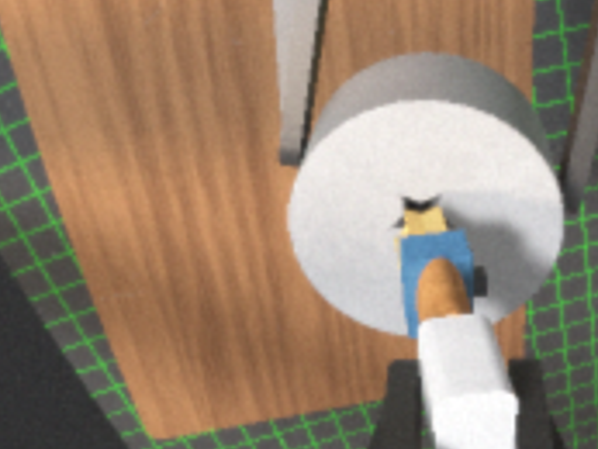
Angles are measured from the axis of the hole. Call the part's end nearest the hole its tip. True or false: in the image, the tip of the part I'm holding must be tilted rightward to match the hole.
True

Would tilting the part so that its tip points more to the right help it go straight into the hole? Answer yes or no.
yes
